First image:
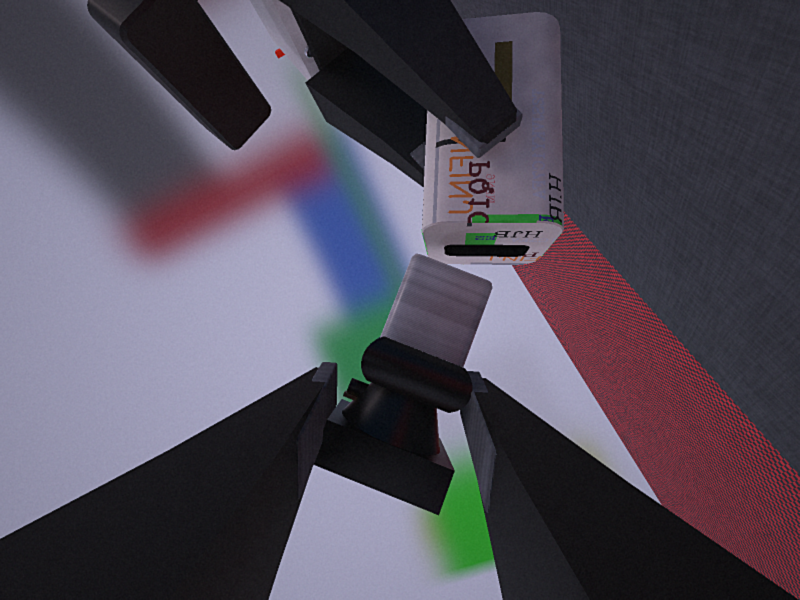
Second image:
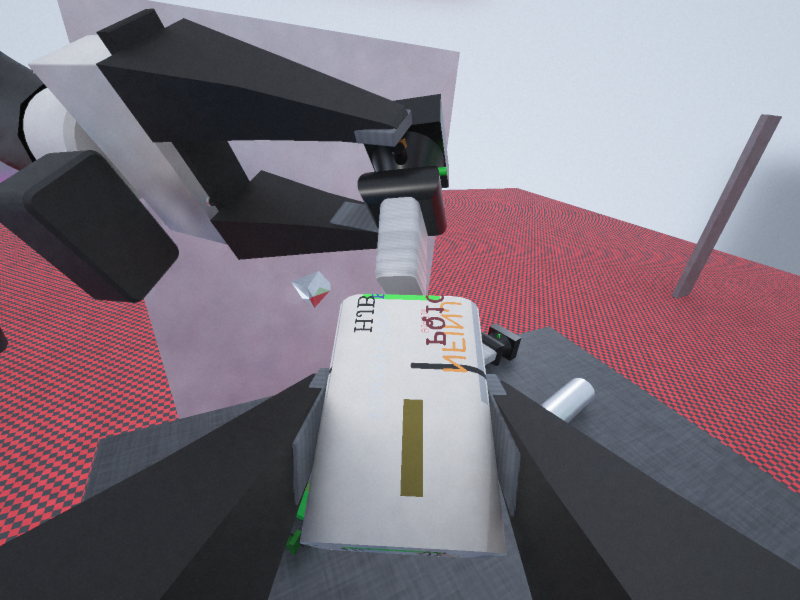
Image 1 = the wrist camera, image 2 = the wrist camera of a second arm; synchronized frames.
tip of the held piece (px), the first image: (451, 270)
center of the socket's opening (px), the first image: (485, 250)
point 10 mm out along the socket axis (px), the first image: (484, 280)
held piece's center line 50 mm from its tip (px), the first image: (393, 422)
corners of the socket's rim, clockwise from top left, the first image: (443, 244), (531, 244), (523, 257), (444, 256)
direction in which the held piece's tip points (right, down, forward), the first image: [0.36, -0.93, 0.09]
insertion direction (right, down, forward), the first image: [0.06, -0.99, 0.16]
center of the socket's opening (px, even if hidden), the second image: (419, 329)
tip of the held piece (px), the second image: (402, 290)
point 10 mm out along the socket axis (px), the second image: (419, 305)
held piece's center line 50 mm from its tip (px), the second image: (407, 167)
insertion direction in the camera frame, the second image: [-0.05, 0.79, -0.61]
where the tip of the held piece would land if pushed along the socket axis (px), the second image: (401, 310)
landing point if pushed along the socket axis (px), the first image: (452, 245)

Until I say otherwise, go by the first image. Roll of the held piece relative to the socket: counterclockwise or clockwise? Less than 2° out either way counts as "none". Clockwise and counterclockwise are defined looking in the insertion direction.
clockwise

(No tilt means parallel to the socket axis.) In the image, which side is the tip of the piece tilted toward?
Right

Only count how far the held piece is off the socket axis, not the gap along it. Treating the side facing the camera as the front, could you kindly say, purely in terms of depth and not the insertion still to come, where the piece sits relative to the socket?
In front of it

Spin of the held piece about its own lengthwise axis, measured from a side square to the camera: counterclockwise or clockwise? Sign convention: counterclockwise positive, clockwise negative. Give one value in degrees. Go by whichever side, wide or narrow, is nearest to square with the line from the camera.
-6

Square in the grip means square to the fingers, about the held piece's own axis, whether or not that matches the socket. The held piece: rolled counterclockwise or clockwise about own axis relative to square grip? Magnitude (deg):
clockwise, 2°
